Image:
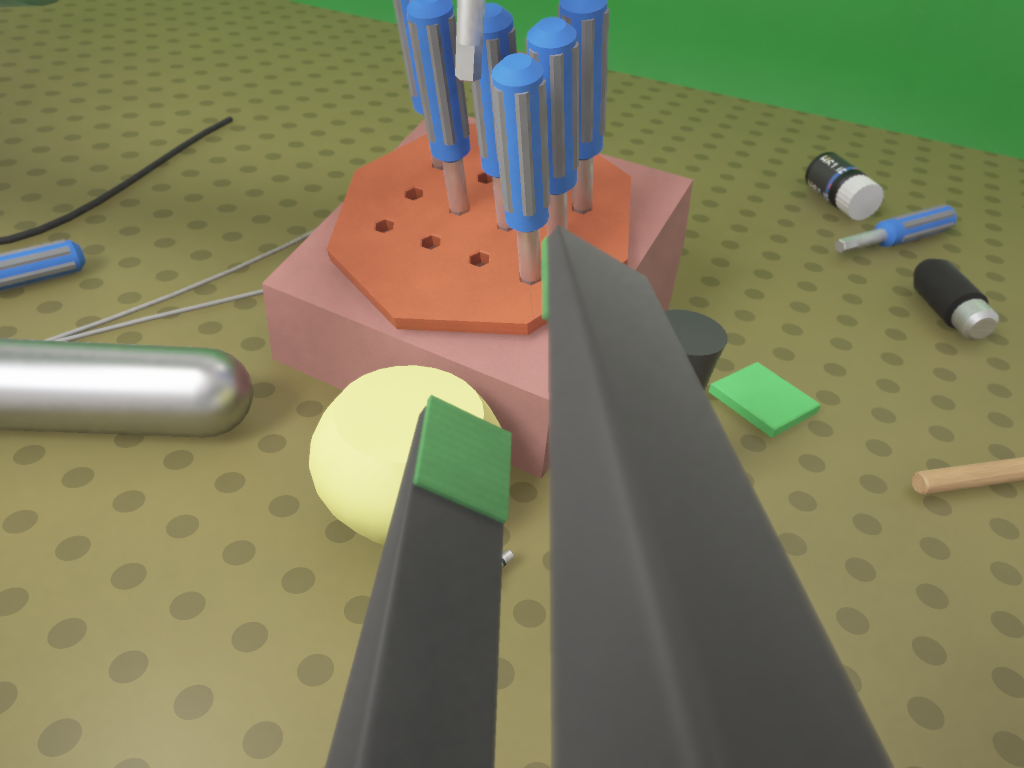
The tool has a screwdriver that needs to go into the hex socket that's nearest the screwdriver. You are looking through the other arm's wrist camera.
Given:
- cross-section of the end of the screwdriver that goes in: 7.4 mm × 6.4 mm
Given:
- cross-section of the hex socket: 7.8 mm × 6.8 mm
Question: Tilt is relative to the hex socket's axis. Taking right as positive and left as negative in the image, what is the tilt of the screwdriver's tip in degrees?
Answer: -10°
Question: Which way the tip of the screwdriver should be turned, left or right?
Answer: It should be turned to the right.
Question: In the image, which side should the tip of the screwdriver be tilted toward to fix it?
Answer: Right
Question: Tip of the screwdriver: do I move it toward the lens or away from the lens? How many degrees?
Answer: Away from the lens, 13°
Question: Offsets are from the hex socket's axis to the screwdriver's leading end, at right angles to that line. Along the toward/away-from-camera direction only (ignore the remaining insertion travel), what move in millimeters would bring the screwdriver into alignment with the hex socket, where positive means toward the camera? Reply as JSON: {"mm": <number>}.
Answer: {"mm": -2.6}
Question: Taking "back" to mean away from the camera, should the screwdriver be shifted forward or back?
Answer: back
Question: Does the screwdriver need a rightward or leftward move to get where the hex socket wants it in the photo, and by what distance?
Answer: Leftward, 3.4 mm
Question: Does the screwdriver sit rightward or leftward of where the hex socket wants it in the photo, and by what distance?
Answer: Rightward, 3.4 mm
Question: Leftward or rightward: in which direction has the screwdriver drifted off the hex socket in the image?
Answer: Rightward
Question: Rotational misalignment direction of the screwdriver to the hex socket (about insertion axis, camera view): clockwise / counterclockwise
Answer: counterclockwise
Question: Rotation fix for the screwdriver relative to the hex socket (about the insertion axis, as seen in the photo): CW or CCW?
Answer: CW
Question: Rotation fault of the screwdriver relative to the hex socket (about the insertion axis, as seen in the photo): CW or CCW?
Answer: CCW
